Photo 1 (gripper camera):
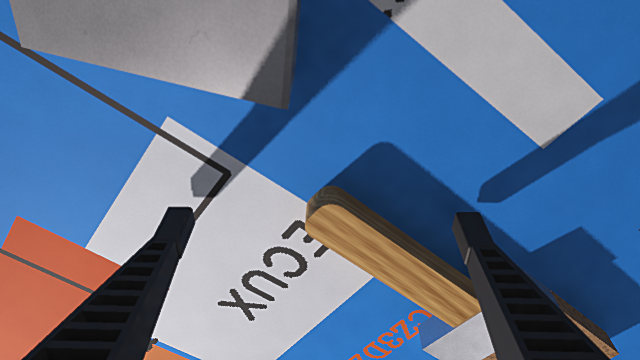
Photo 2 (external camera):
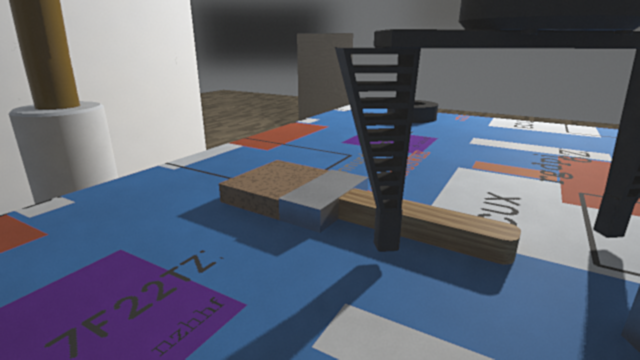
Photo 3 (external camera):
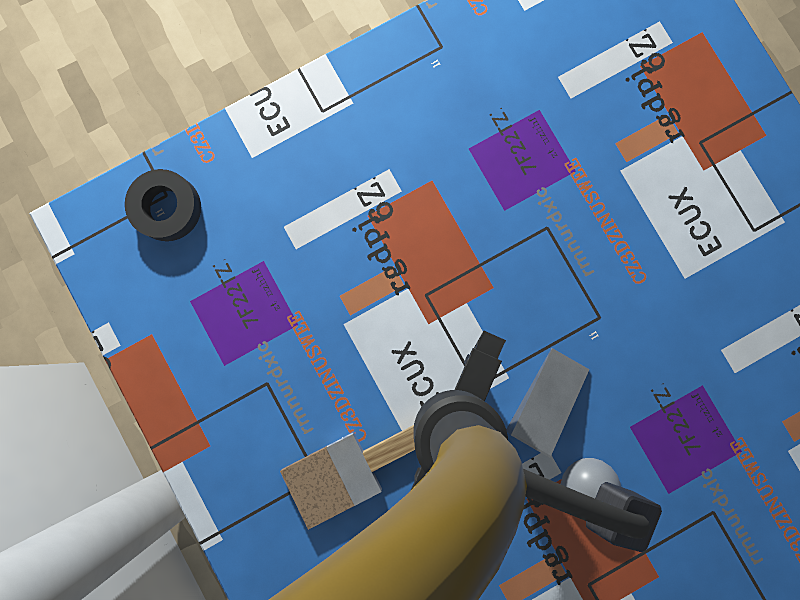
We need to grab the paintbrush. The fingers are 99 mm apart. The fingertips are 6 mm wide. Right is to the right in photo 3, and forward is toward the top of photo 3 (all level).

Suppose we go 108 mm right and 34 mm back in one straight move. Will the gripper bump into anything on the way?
Yes.
